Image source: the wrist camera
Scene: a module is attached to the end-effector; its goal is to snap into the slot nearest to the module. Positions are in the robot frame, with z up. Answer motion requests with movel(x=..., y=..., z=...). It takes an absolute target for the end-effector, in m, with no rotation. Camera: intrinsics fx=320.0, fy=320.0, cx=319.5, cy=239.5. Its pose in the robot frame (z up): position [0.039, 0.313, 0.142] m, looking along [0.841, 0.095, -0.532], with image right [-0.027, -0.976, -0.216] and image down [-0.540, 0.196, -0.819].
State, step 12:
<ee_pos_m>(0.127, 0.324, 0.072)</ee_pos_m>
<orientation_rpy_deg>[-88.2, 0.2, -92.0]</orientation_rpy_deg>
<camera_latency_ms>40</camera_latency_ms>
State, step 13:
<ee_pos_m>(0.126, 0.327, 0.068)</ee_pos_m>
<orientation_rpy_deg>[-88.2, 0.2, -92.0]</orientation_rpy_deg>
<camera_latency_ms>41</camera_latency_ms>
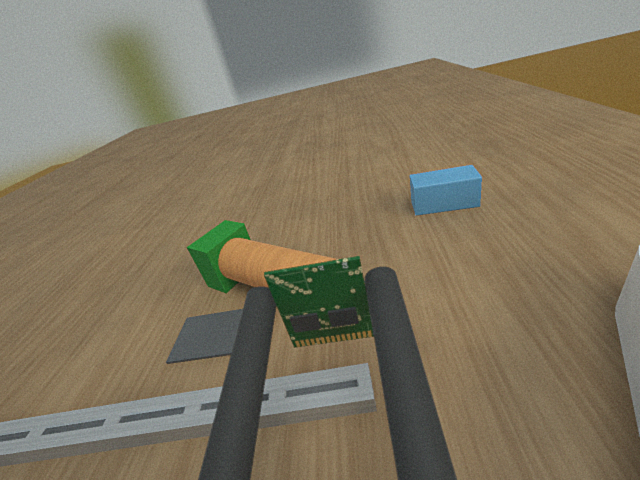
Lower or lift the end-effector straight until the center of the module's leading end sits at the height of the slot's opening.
movel(x=0.126, y=0.327, z=0.035)
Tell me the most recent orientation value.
[-88.2, 0.2, -92.0]
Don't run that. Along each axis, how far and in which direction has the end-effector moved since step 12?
(-0.001, 0.003, -0.004)
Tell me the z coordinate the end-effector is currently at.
0.068 m
